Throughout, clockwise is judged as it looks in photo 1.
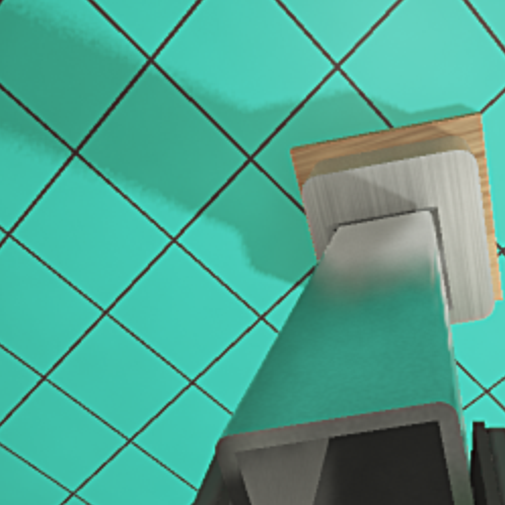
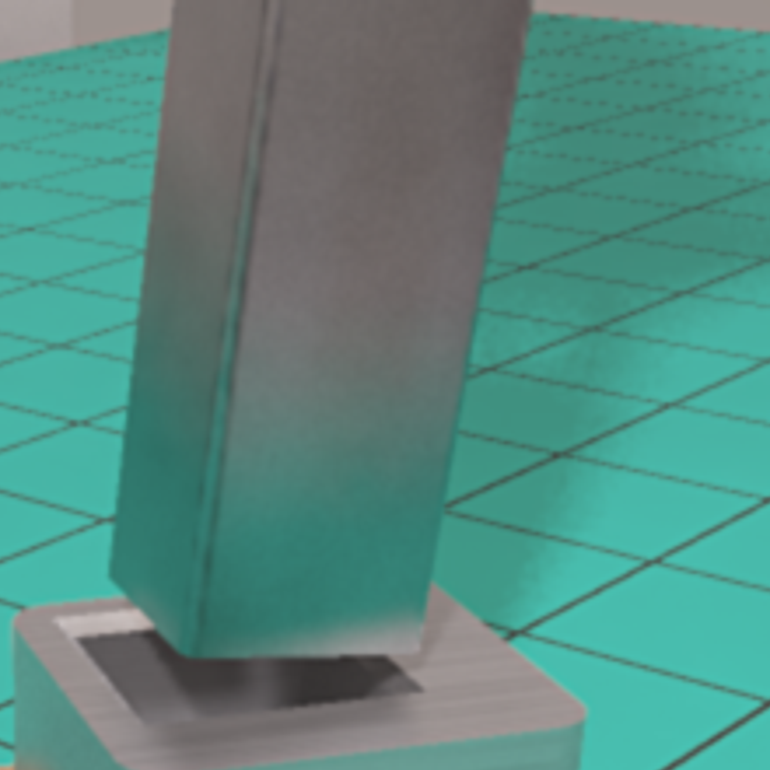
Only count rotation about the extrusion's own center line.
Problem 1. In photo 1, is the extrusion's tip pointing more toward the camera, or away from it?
away
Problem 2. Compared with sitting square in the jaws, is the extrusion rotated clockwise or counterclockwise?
counterclockwise
